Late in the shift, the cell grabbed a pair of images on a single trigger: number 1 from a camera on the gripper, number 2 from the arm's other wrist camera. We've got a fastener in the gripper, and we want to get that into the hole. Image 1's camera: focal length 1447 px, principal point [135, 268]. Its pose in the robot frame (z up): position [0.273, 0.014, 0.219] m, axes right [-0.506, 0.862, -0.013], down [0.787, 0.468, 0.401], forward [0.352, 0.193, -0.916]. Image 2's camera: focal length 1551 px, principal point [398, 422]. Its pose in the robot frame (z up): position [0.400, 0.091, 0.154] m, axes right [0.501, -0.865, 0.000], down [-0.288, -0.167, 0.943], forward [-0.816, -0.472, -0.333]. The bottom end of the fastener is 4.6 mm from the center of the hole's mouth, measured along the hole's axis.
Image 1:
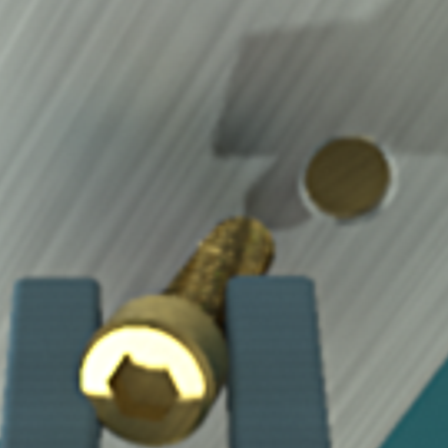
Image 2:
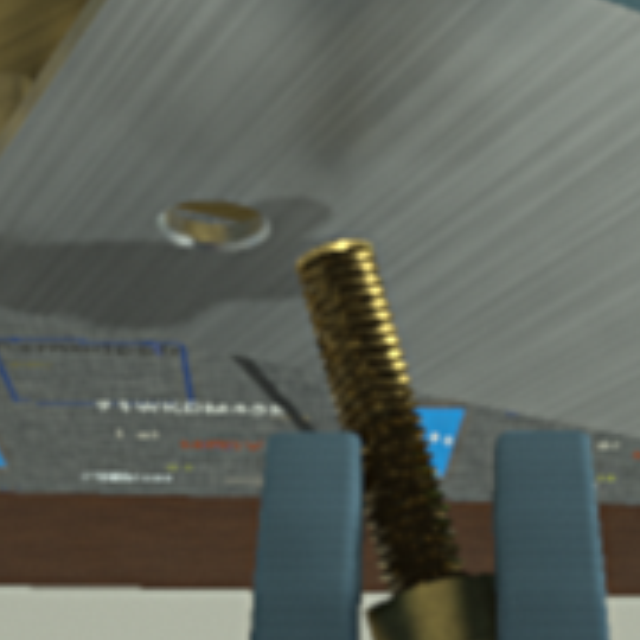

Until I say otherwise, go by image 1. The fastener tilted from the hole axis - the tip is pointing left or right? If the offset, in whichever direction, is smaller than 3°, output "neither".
right

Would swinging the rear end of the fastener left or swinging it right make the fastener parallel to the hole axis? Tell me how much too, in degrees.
right, 14°

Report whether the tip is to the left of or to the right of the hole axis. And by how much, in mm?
left, 10.1 mm

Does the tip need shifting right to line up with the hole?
yes

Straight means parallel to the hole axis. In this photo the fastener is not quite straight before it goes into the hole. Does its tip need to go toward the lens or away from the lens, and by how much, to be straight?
Toward the lens, 9°

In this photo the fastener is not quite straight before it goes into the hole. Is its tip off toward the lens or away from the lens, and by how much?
Away from the lens, 9°

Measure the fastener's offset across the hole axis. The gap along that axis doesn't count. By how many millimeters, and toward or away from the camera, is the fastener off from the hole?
1.9 mm away from the camera.
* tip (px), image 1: [242, 248]
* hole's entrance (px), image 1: [348, 180]
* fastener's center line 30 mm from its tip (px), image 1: [144, 384]
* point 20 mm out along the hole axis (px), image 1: [381, 274]
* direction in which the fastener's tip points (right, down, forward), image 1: [0.28, -0.31, 0.91]
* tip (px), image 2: [333, 256]
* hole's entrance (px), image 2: [214, 226]
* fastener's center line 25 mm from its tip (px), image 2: [428, 588]
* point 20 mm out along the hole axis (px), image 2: [203, 478]
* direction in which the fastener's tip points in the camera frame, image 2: [-0.27, -0.93, 0.25]
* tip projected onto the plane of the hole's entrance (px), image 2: [334, 198]
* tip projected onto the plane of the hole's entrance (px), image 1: [239, 227]
